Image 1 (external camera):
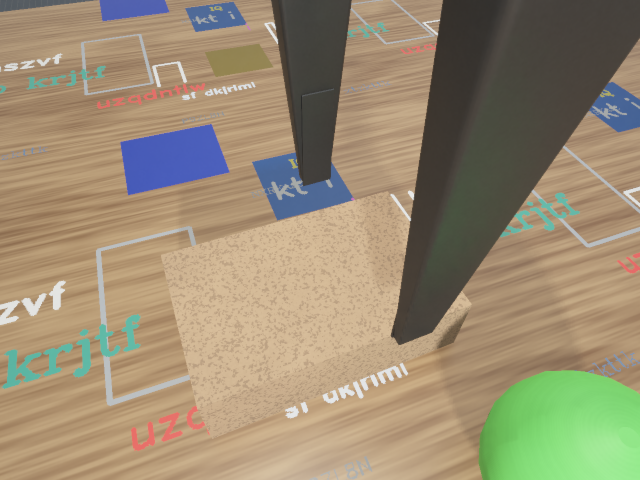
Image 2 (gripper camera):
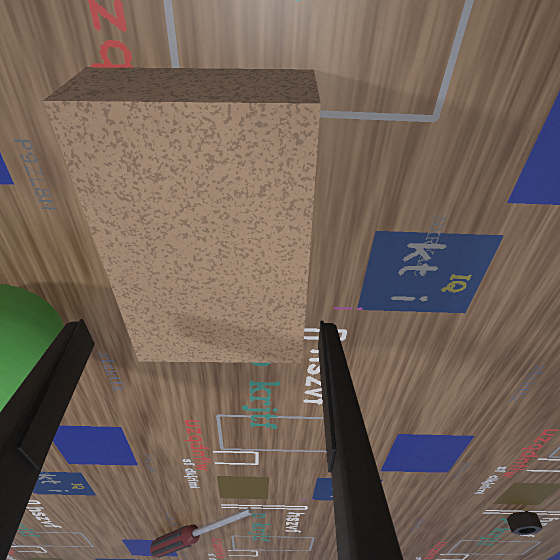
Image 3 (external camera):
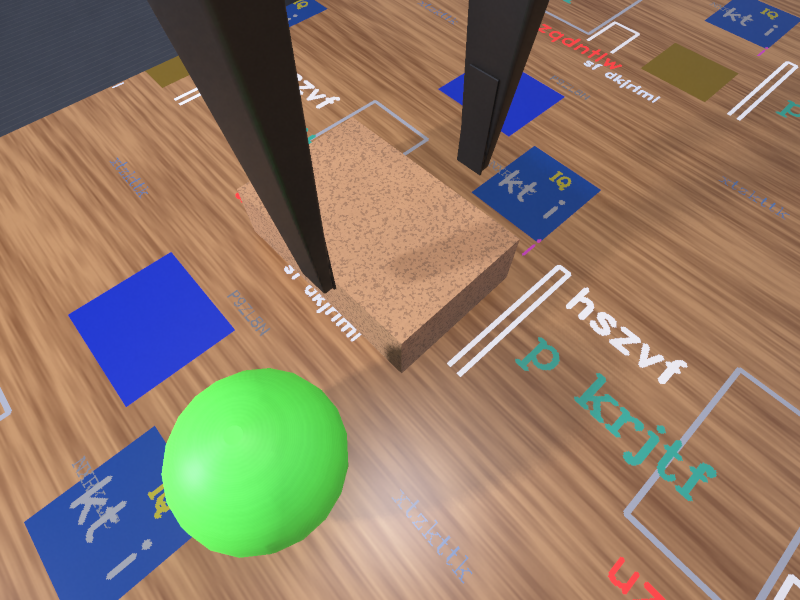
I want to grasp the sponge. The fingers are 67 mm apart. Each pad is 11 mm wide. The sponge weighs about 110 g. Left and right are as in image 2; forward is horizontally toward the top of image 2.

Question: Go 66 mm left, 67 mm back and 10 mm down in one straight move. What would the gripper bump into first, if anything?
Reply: The ball
